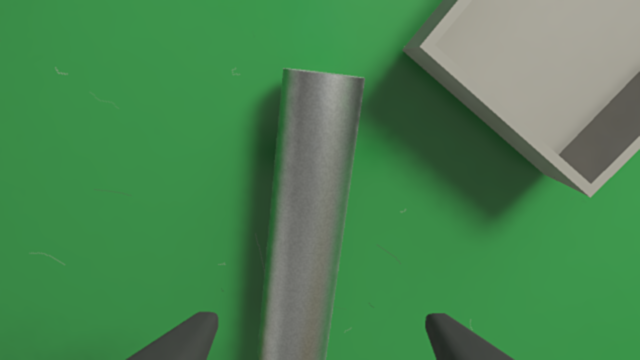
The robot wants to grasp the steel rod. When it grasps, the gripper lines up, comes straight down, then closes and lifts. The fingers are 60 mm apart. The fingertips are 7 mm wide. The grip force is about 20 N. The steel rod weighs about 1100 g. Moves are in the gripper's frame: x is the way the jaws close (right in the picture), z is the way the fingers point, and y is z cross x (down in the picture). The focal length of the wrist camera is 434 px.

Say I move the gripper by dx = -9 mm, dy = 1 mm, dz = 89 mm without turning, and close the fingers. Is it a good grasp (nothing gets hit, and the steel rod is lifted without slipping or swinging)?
Yes.
